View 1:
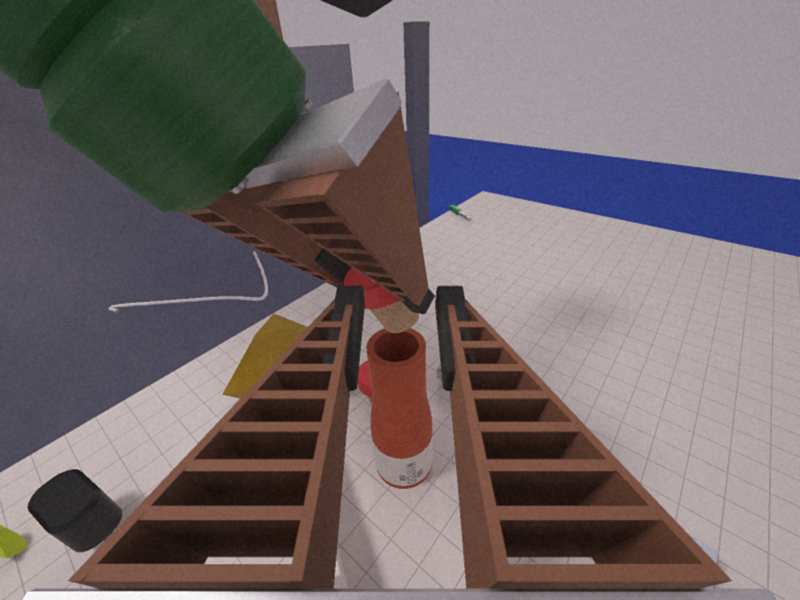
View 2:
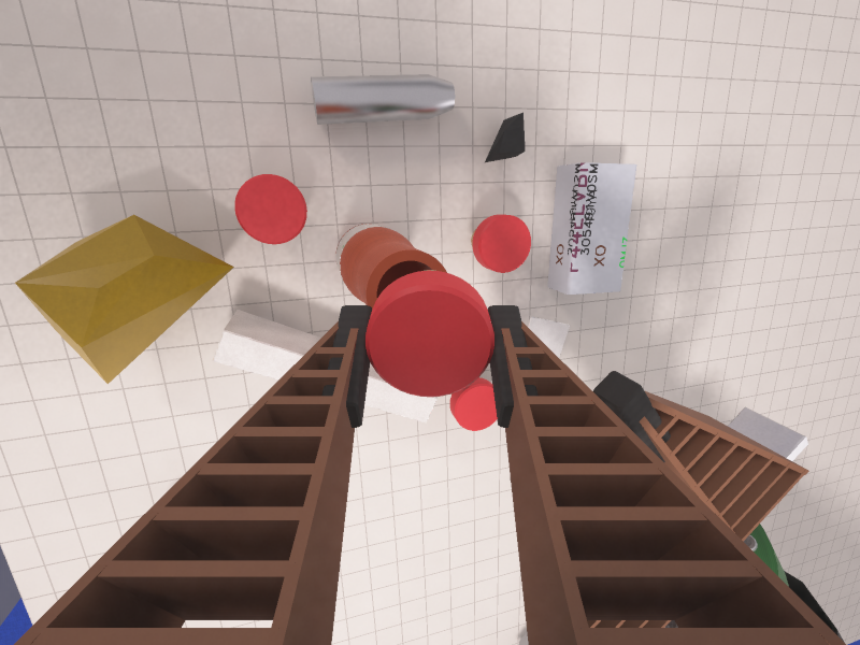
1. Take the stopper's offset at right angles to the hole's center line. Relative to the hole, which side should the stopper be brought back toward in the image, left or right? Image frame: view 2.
Left
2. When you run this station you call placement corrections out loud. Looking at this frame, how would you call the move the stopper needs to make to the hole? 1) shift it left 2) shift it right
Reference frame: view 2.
1
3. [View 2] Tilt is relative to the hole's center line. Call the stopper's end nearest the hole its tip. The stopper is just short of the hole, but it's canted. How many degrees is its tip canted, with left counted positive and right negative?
-15°
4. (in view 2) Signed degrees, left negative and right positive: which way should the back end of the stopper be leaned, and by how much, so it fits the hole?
+15°
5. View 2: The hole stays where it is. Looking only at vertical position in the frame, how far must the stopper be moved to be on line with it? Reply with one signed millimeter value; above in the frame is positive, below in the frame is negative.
-2.2 mm
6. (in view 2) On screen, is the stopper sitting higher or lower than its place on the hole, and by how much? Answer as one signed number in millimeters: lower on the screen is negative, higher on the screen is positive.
+2.2 mm
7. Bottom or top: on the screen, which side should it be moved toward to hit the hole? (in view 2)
bottom
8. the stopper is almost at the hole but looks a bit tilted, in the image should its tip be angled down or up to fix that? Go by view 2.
its tip should be angled down.
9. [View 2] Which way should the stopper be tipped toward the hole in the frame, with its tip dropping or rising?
dropping
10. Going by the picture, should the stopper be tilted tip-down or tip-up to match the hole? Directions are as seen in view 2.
tip-down
